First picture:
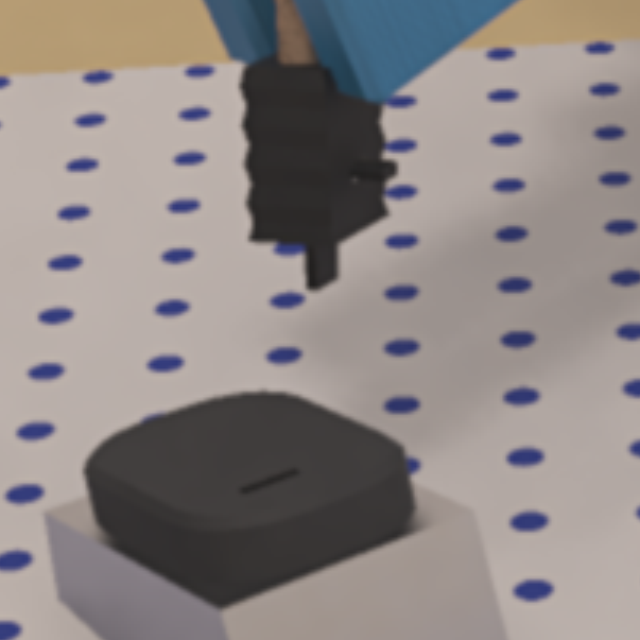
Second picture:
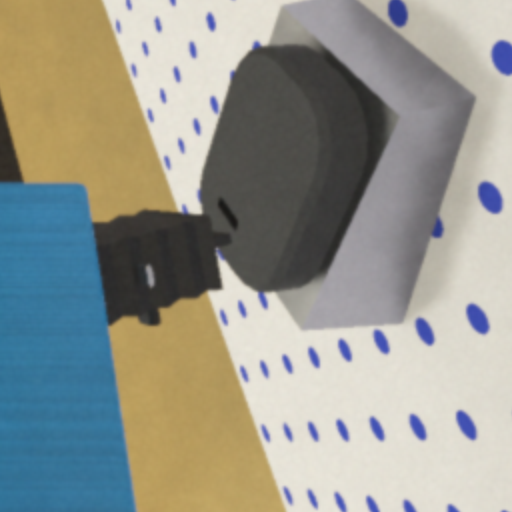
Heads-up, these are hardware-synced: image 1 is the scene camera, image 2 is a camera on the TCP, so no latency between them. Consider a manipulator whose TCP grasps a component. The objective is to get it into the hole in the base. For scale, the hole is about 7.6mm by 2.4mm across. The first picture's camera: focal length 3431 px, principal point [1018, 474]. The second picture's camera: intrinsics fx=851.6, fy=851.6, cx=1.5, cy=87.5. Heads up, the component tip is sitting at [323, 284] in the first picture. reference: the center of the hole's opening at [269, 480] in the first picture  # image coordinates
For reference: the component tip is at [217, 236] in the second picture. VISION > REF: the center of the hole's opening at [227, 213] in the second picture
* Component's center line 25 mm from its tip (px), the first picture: [312, 85]
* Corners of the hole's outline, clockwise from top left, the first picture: [236, 488], [292, 467], [301, 472], [245, 493]
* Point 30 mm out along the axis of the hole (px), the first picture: [216, 245]
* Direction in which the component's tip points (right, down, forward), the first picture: [-0.01, 0.95, 0.30]
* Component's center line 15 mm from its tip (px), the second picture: [138, 259]
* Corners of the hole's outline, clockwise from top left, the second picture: [219, 195], [238, 222], [235, 231], [216, 204]
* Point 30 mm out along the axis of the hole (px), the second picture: [80, 229]
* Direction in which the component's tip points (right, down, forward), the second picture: [0.90, -0.16, 0.40]
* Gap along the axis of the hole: 16.1 mm
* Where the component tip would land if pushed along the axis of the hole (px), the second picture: [305, 226]
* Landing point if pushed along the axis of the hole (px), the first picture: [348, 404]
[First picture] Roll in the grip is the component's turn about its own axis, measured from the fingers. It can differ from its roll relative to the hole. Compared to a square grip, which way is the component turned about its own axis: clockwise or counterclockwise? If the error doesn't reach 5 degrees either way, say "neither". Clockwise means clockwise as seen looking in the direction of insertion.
Counterclockwise
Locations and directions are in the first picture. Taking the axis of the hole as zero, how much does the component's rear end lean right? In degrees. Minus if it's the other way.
+9
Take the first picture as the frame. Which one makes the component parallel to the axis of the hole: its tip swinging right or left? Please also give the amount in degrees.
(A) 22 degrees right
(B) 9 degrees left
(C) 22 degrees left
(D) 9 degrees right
D
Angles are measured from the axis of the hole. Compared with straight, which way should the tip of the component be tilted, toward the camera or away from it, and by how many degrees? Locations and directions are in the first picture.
Away from the camera, 3°
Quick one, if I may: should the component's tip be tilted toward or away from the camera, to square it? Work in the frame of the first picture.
Away
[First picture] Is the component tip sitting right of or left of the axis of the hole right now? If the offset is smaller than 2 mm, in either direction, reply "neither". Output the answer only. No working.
Right
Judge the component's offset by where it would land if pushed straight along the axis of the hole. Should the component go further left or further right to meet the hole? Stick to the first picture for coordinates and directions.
left
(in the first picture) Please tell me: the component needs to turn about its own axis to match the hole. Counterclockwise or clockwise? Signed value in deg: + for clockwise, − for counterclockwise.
+38
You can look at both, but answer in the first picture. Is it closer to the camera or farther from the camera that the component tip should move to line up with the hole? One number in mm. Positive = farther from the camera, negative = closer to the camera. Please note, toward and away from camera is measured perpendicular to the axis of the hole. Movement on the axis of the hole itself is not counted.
-21.1
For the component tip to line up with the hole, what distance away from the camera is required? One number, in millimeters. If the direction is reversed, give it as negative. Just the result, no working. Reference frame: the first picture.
-21.1
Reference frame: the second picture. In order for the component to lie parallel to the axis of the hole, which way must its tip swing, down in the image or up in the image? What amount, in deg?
Down, 7 degrees
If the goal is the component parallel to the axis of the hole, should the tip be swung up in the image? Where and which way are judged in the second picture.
No
